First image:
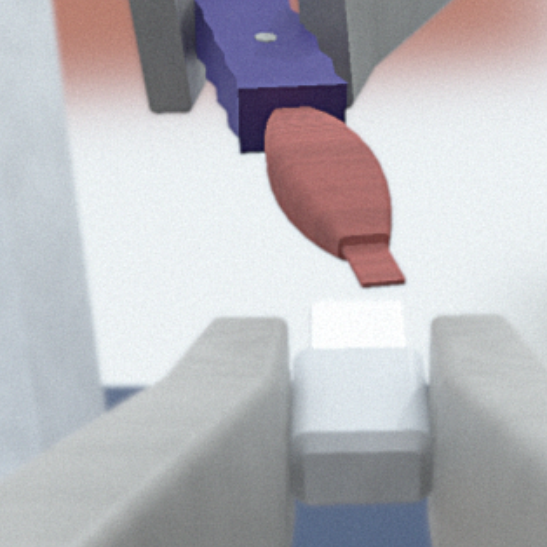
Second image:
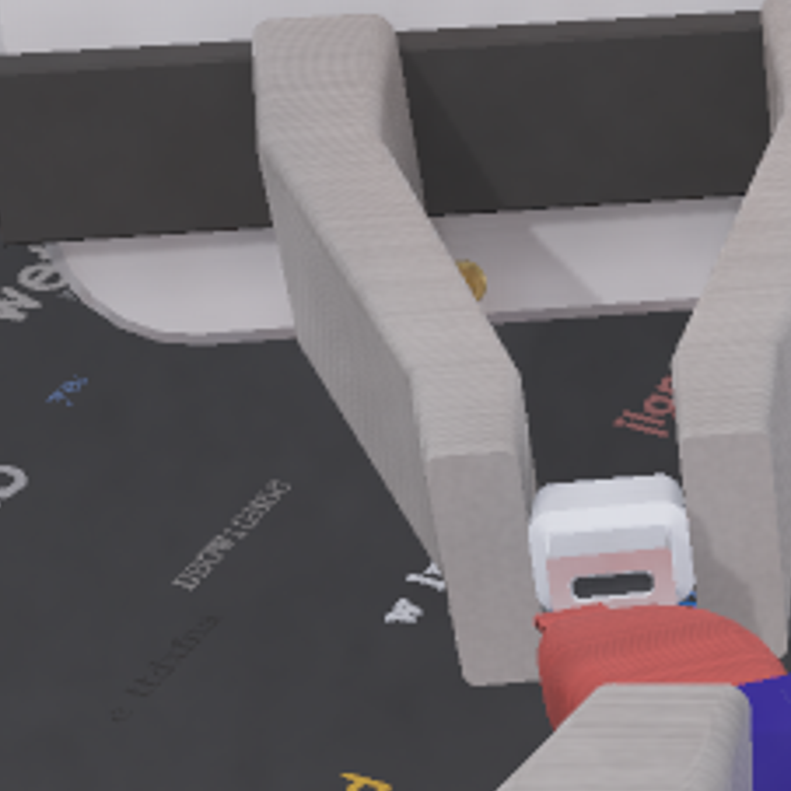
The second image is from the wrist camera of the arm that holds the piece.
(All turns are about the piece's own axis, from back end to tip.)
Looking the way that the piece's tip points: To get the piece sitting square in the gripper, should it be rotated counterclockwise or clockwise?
clockwise
